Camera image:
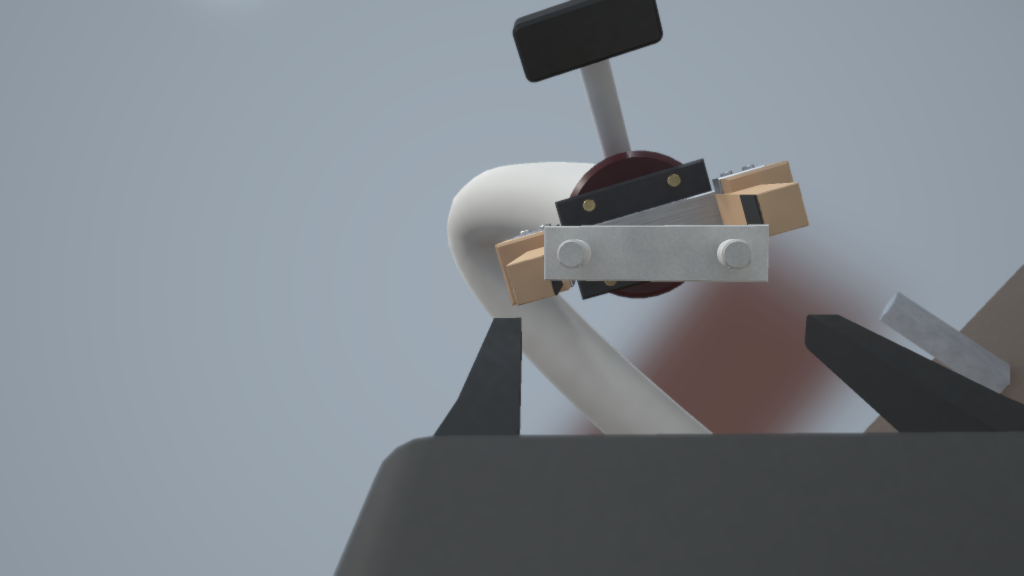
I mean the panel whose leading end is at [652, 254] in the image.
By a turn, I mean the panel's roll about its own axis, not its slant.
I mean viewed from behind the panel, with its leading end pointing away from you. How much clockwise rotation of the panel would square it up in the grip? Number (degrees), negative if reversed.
16
